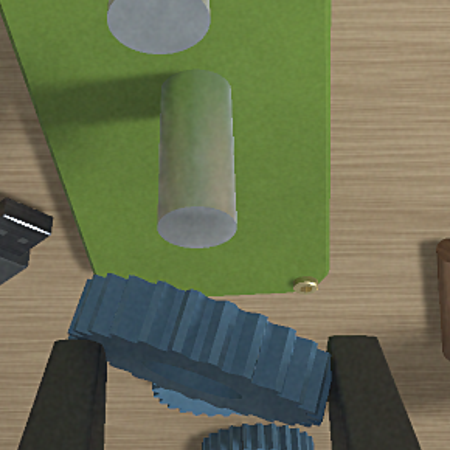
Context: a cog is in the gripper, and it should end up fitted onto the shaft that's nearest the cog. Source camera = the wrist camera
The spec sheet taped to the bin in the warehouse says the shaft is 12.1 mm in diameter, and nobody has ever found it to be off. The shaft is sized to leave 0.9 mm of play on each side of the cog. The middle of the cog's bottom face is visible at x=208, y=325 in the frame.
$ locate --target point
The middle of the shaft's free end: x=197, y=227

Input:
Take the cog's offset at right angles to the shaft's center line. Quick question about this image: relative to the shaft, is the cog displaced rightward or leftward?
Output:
It's displaced rightward.

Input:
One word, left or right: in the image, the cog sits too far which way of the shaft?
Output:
right

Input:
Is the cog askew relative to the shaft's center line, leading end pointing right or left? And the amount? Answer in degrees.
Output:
right, 18°

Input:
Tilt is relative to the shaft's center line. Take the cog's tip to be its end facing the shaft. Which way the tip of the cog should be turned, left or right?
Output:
It should be turned to the left.

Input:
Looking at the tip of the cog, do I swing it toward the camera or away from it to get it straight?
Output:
Away

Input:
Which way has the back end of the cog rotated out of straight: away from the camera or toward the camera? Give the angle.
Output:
Away from the camera, 14°

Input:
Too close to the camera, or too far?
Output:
Too close.

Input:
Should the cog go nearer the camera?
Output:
No

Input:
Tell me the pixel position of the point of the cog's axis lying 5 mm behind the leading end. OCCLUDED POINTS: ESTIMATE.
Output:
x=197, y=362

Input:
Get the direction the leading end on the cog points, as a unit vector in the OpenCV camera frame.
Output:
[0.31, -0.82, 0.49]

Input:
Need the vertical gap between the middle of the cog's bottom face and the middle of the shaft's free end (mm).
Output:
16.7 mm

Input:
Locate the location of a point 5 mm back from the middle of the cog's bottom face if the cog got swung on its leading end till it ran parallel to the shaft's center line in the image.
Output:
x=208, y=361

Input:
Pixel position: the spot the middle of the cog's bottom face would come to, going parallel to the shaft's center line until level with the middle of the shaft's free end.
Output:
x=206, y=217
